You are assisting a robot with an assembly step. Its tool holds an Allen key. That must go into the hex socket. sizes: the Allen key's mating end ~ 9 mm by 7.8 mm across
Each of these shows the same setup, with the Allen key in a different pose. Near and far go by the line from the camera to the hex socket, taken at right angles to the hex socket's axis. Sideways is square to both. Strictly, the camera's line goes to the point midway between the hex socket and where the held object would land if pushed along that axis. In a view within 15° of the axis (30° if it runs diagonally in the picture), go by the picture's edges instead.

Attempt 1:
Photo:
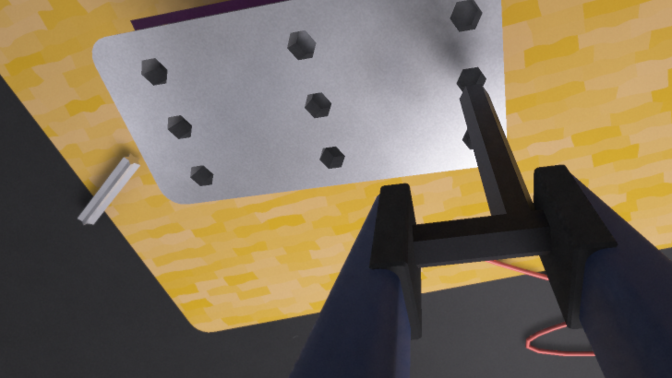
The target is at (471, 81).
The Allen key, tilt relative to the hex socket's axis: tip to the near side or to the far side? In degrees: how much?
near side, 11°
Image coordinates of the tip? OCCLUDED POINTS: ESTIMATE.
(473, 95)
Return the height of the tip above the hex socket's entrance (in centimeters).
0.99 cm

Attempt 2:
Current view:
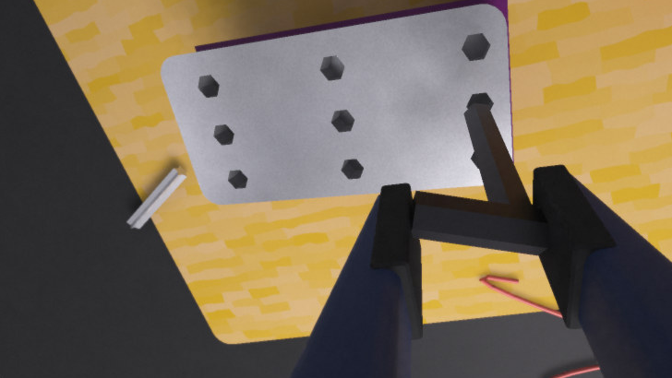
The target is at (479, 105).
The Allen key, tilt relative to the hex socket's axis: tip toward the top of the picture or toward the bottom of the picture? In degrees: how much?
up, 9°
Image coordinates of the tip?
(477, 114)
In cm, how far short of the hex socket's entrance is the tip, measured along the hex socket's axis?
Can't tell exactly from nearly end-on: roughly 1.20 to 2.80 cm. A look from the side would settle it.

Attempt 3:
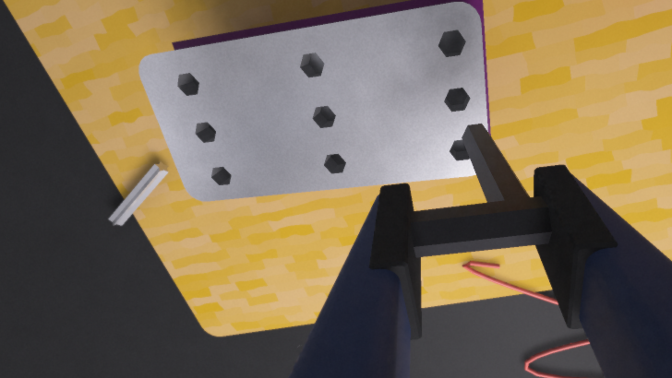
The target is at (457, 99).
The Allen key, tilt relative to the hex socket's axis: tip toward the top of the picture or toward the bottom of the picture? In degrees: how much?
down, 1°
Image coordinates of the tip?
(475, 135)
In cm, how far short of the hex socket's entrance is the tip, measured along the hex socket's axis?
Can't tell exactly from nearly end-on: roughly 1.60 to 3.20 cm. A look from the side would settle it.

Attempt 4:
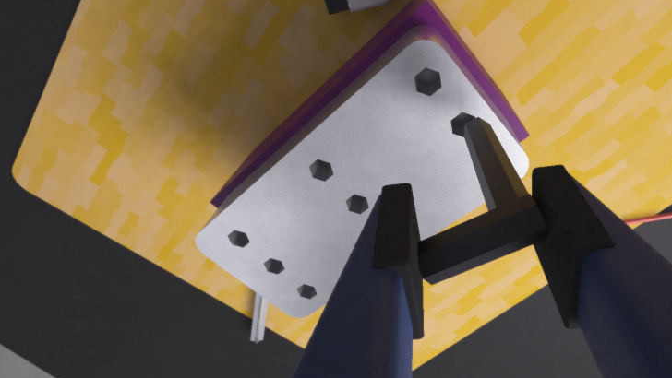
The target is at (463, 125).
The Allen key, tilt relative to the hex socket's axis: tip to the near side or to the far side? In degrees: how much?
far side, 4°
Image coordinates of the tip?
(476, 129)
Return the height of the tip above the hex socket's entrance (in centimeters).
1.12 cm
